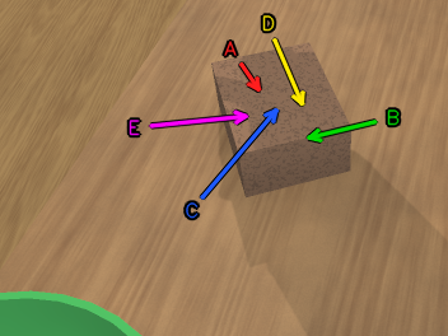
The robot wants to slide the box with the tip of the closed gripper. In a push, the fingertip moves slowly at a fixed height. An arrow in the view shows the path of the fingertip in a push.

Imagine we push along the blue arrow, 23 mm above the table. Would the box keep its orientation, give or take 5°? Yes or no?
No
